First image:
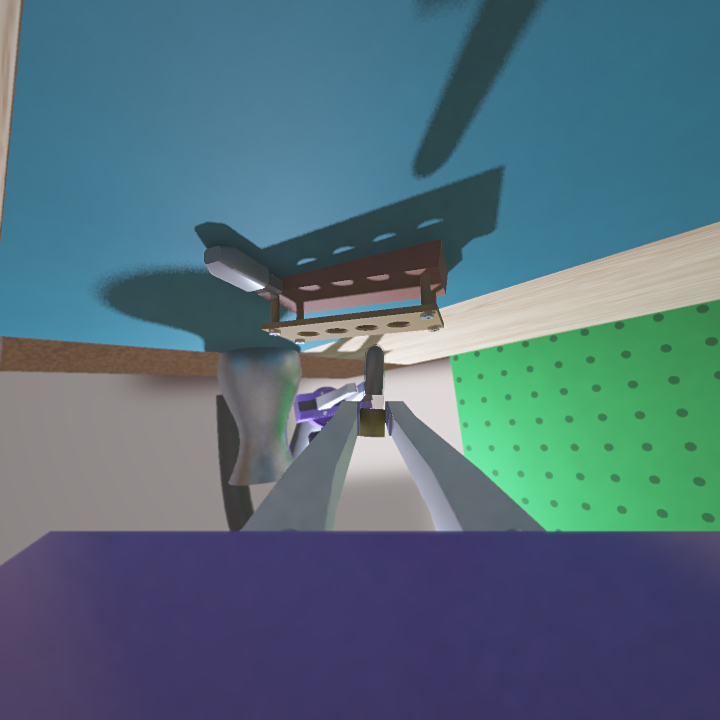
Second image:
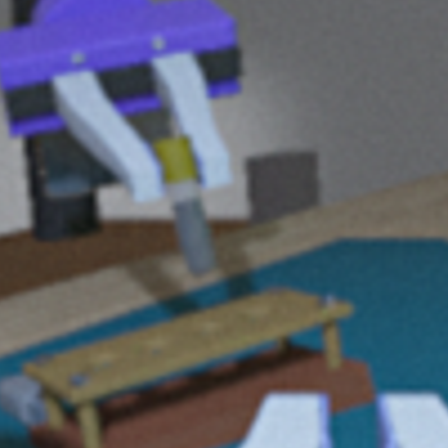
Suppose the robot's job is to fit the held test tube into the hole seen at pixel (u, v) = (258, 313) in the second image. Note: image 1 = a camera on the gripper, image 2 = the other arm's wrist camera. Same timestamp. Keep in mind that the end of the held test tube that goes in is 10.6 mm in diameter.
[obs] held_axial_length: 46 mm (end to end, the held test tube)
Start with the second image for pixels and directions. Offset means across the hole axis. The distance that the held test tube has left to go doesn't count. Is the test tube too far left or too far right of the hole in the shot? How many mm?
Left, 15.4 mm

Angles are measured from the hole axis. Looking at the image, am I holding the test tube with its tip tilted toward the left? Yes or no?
No

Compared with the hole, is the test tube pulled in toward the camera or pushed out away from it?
Pushed out

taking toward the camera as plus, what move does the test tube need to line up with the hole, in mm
+7.3 mm

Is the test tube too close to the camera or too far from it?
Too far
